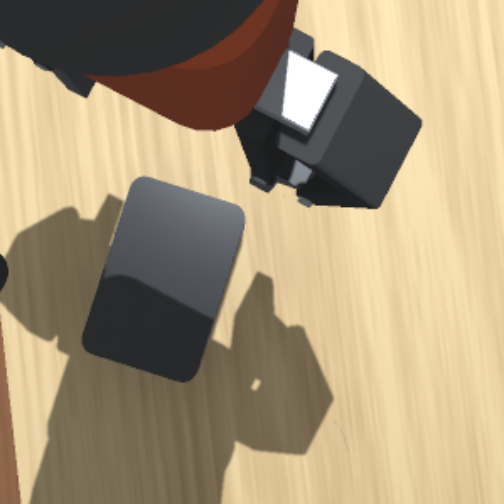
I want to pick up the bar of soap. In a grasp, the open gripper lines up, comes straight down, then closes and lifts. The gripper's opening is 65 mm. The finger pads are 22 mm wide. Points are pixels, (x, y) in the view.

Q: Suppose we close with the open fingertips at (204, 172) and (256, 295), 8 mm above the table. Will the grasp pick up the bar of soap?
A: No
